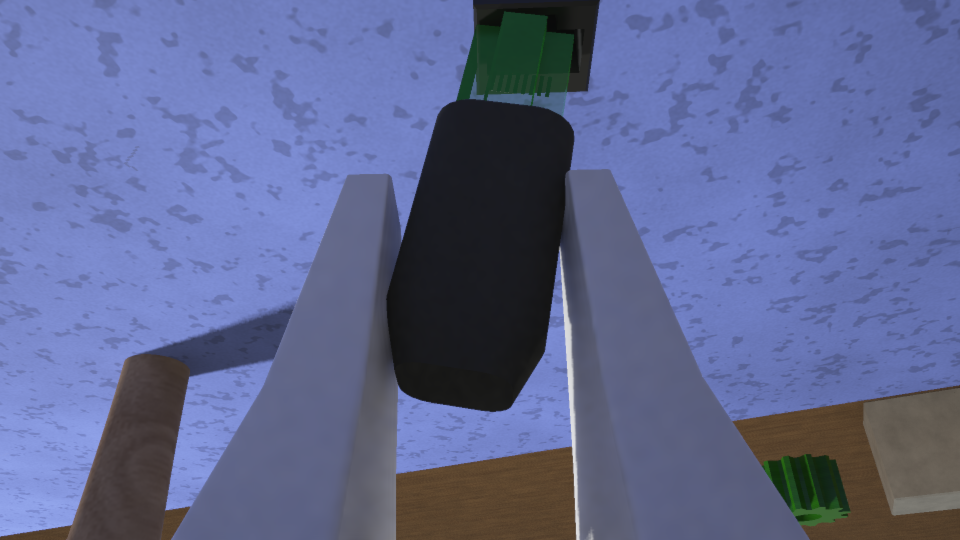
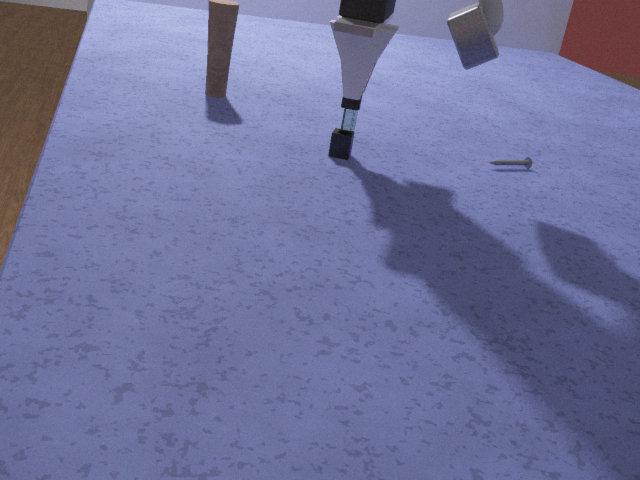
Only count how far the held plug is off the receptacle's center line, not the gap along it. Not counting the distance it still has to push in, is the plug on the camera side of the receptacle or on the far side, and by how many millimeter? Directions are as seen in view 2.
On the far side, 1.2 mm.
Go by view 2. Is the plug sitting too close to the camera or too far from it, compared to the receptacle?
Too far
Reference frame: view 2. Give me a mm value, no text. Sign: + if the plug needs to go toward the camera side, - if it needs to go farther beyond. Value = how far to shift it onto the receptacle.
1.2
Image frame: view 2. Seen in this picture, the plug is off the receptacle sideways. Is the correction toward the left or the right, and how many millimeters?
Toward the left, 1.6 mm
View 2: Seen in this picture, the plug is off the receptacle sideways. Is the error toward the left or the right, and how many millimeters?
Toward the right, 1.6 mm
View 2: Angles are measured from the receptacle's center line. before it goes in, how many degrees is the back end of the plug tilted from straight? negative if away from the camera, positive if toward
-11°
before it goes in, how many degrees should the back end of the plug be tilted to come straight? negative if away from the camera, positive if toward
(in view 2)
+11°
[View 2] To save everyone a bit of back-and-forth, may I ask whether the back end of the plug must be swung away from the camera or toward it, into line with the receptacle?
Toward
